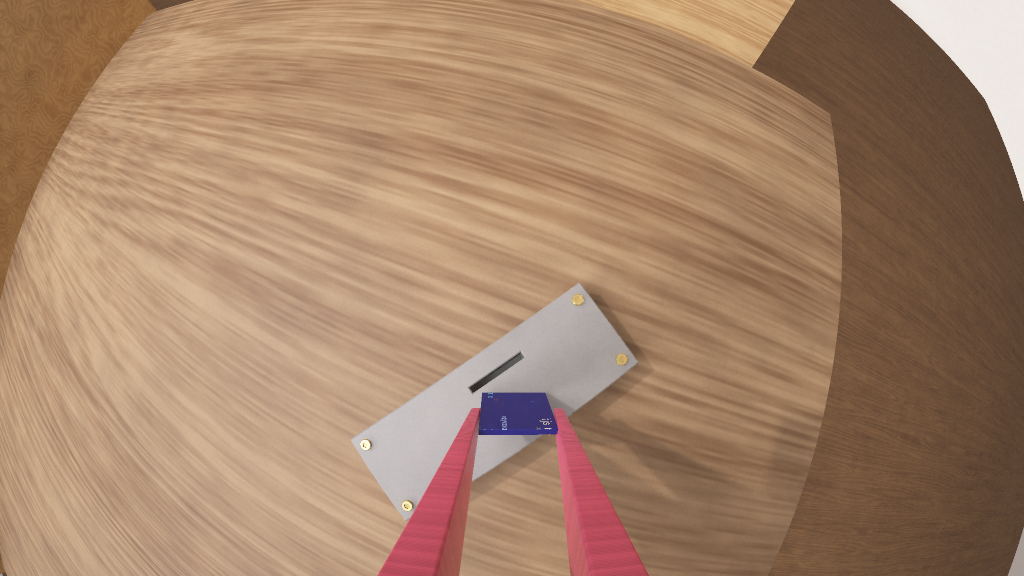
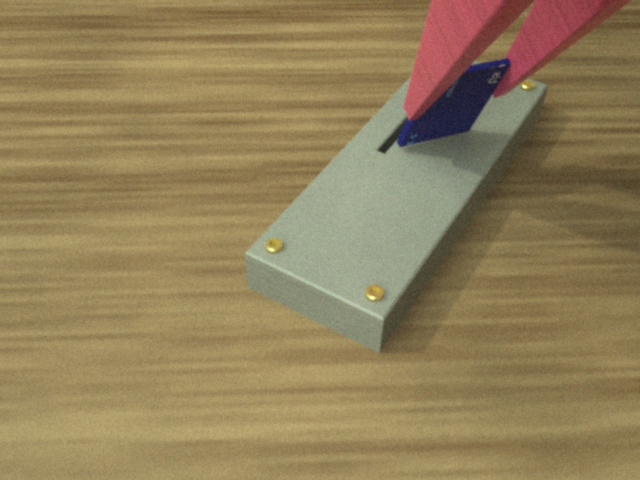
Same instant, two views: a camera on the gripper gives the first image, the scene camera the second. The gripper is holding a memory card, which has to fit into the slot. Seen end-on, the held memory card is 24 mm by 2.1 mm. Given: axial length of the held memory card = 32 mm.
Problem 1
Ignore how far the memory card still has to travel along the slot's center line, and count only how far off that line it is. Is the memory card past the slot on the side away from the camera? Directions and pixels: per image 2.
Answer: No
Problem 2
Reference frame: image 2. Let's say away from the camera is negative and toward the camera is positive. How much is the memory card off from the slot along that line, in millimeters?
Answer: +3.7 mm
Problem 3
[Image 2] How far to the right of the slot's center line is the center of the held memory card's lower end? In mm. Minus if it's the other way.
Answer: 10.2
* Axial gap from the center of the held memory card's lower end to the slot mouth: 1.7 mm
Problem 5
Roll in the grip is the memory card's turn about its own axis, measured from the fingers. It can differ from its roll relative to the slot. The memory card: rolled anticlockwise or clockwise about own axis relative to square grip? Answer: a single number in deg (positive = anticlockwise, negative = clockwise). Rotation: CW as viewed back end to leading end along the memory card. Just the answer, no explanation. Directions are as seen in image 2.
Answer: -1
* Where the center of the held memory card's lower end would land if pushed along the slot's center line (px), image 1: (513, 394)
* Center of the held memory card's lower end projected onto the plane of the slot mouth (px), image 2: (432, 141)
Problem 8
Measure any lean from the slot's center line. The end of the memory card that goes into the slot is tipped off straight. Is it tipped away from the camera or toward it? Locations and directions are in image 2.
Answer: away
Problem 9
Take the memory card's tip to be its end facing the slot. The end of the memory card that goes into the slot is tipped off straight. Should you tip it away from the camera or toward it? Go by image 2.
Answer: toward
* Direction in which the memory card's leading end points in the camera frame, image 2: [-0.19, 0.44, 0.88]
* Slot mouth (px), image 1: (496, 372)
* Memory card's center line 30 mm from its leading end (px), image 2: (469, 72)
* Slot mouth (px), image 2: (399, 129)
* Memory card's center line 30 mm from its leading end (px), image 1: (518, 429)
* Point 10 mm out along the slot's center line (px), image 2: (403, 102)
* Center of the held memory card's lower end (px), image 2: (433, 136)
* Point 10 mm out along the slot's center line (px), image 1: (495, 371)
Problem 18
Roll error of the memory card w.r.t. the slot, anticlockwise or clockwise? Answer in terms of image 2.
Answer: Clockwise
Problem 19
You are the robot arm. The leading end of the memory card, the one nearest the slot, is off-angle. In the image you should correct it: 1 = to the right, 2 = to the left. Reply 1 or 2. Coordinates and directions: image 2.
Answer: 1
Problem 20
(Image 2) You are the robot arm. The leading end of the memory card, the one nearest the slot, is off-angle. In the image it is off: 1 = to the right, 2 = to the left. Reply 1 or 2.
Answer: 2
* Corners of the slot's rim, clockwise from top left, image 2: (414, 107), (421, 110), (384, 152), (376, 149)
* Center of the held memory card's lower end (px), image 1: (513, 395)
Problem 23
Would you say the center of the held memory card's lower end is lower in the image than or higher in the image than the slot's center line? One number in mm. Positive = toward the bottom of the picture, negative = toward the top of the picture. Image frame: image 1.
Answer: 8.7
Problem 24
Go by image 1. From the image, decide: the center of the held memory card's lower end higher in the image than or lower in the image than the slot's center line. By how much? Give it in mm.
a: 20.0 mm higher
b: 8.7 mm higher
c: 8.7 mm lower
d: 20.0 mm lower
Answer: c
